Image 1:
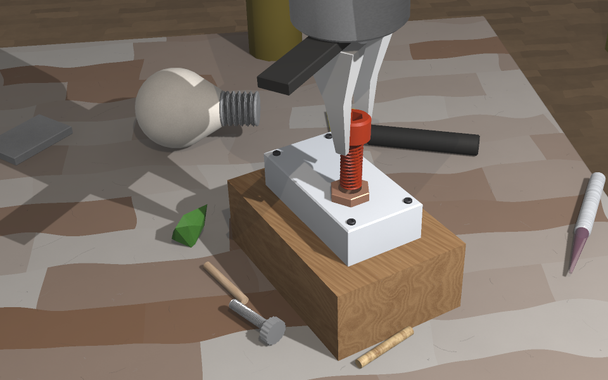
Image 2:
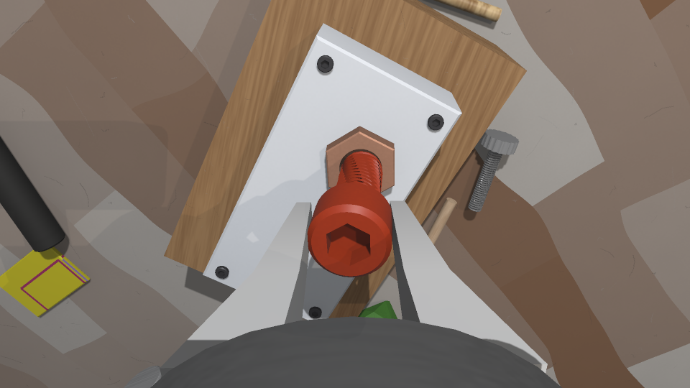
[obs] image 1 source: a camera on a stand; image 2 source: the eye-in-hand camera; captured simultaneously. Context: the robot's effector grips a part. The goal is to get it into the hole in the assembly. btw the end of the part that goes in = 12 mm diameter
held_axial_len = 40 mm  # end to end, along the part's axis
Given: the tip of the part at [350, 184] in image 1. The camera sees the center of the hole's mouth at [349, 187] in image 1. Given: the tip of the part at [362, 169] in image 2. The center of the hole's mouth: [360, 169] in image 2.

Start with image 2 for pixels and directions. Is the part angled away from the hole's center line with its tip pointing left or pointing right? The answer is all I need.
right

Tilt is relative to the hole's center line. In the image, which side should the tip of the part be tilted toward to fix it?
Left

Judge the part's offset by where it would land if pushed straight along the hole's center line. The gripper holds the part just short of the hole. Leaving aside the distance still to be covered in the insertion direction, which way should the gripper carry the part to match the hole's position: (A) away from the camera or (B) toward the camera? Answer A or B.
A

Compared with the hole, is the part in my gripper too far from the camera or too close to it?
It's too close to the camera.
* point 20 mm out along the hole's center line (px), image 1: [349, 155]
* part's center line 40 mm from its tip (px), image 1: [353, 116]
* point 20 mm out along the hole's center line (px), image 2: [359, 200]
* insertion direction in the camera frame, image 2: [0.05, -0.45, 0.89]
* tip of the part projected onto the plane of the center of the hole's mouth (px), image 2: [362, 166]
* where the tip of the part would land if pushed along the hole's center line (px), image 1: [350, 188]
